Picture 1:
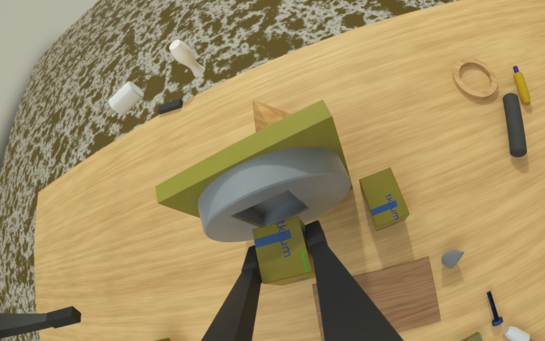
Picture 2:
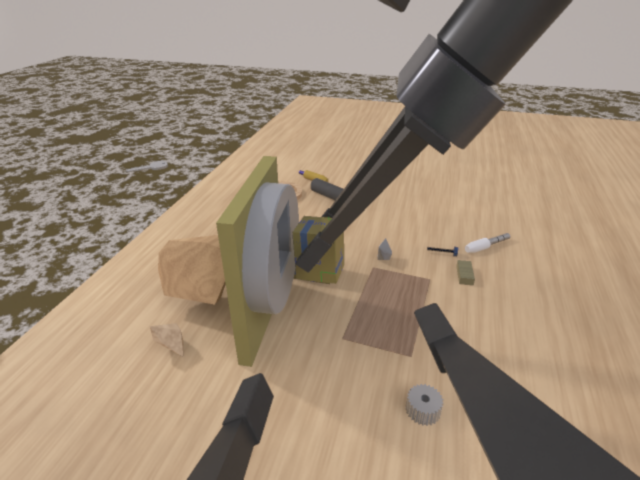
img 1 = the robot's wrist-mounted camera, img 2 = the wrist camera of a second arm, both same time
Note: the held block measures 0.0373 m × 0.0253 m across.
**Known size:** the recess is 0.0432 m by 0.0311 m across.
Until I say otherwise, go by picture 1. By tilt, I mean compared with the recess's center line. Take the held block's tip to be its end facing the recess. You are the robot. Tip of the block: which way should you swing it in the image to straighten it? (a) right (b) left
b
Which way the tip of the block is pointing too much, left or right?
It points too much to the right.
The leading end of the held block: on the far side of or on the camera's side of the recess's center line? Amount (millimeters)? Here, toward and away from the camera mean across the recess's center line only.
far side, 5.6 mm
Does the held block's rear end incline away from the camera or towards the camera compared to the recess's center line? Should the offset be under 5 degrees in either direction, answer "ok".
ok
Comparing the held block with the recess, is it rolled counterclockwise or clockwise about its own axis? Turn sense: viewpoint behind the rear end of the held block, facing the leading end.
clockwise
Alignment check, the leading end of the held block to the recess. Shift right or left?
left
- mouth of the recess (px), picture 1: (274, 212)
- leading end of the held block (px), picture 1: (283, 230)
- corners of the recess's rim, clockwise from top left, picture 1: (233, 215), (288, 191), (308, 208), (264, 227)
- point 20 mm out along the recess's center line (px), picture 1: (286, 244)
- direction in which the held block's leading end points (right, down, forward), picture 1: [-0.20, -0.86, 0.47]
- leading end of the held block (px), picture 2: (299, 247)
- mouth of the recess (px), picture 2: (284, 239)
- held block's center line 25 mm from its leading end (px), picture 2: (334, 250)
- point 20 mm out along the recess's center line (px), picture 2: (312, 241)
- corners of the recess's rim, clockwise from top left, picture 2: (288, 201), (291, 251), (280, 276), (277, 224)
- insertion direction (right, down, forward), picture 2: [-0.99, -0.09, 0.14]
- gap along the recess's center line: 10.5 mm
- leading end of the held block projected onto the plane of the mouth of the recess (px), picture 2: (285, 245)
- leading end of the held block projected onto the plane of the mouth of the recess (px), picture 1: (278, 213)
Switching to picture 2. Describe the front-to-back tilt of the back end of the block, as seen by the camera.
Leaning toward the camera
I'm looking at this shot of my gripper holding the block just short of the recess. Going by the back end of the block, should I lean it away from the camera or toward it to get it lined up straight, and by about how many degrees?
Away from the camera, 7°
